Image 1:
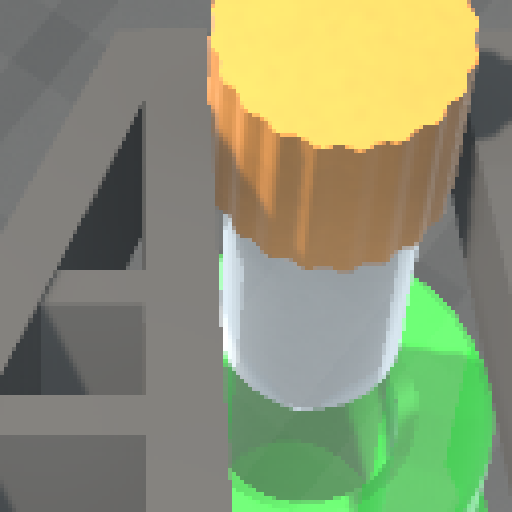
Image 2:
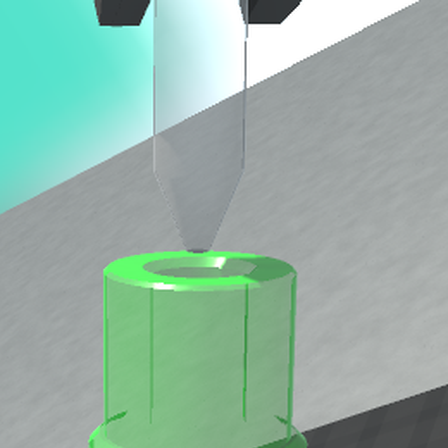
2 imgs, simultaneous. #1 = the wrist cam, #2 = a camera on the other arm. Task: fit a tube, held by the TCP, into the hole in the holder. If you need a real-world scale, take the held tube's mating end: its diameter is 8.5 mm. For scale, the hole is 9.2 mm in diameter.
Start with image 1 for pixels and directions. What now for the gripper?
It's lined up and straight, so push it straight in.
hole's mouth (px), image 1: [304, 406]
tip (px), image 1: [302, 391]
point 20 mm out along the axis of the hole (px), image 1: [327, 221]
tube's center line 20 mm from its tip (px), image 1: [325, 202]
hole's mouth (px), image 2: [199, 267]
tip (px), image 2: [197, 251]
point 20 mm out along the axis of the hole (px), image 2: [202, 48]
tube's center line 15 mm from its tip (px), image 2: [199, 88]
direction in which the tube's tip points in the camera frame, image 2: [0.00, 0.96, 0.29]
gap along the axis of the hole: 1.5 mm
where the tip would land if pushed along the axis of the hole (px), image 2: [197, 266]
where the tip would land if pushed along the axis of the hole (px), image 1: [301, 403]
